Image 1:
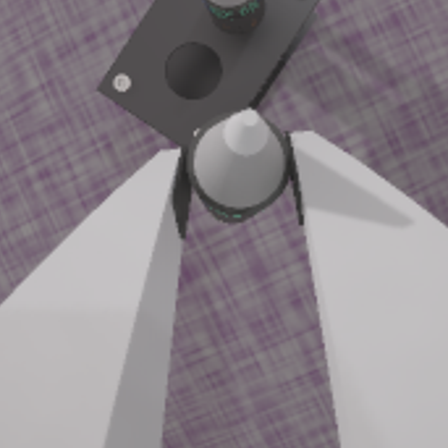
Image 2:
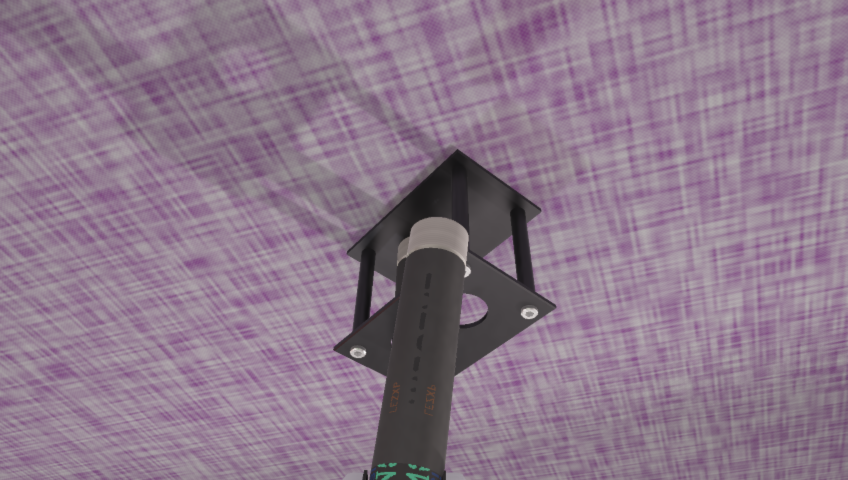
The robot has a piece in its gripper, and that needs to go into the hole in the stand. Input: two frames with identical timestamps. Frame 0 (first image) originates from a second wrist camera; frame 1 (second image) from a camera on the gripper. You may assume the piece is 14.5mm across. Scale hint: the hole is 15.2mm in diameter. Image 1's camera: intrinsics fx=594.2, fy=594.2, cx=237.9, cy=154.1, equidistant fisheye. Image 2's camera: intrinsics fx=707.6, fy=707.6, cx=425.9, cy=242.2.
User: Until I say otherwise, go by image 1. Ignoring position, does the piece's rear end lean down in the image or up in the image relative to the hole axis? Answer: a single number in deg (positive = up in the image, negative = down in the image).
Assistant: 10

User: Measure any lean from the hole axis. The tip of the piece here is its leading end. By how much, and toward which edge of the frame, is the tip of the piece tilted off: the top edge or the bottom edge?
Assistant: 10° toward the bottom edge

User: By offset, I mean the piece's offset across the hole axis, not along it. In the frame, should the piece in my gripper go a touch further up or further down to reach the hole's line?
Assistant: up

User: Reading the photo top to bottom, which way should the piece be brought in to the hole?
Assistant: Toward the top

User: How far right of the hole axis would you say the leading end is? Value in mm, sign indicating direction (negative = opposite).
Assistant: 10.3

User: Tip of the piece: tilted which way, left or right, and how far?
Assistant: 5° to the left

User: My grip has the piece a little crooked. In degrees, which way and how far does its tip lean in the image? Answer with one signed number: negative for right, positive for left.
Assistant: 5°
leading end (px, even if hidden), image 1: (231, 196)
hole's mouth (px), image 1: (193, 70)
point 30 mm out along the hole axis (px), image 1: (174, 56)
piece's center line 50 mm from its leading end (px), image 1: (236, 177)
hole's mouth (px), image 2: (461, 311)
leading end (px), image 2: (439, 232)
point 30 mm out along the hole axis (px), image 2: (463, 401)
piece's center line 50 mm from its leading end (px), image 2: (414, 421)
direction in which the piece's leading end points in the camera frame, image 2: [0.12, -0.79, 0.60]
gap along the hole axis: 3.1 mm
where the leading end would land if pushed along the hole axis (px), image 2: (439, 224)
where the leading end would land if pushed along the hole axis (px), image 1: (232, 194)
